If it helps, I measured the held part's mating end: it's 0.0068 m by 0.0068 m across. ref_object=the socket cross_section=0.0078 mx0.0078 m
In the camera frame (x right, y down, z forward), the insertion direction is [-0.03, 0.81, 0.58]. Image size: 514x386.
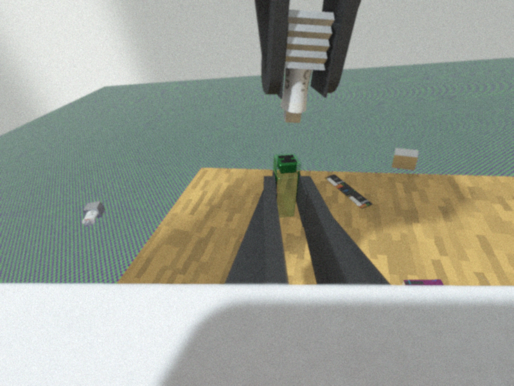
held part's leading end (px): (291, 120)
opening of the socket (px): (287, 158)
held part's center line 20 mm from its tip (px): (297, 72)
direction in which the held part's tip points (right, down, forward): [-0.06, 0.82, 0.57]
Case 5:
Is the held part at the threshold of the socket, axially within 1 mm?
no
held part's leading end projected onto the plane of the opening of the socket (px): (287, 157)
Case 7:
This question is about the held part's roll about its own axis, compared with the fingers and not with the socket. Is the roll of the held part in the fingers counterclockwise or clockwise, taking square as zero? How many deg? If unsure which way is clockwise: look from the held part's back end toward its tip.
Hard to tell from this view: probably between 20° clockwise and 11° counterclockwise. I'd look again from closer, or from another side.
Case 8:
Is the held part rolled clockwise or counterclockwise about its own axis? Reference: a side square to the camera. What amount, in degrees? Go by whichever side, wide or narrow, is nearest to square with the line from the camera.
Hard to tell from this view: probably between 6° counterclockwise and 37° counterclockwise. A closer look or another angle would help.
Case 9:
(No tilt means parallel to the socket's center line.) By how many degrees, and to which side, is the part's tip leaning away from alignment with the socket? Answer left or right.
2 degrees, left
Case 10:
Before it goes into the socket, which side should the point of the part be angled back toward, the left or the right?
It should be angled back toward the right.
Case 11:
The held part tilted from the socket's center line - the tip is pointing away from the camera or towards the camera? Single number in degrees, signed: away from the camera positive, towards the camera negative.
-1
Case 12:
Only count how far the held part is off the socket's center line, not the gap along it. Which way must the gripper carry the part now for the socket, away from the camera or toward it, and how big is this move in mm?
Toward the camera, 1.7 mm.
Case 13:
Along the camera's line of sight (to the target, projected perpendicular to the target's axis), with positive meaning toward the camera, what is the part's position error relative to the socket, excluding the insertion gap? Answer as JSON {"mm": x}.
{"mm": -1.7}
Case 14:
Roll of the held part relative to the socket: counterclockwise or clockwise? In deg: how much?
Unclear from this view: somewhere between 35° clockwise and 4° clockwise. I'd look again from closer, or from another side.
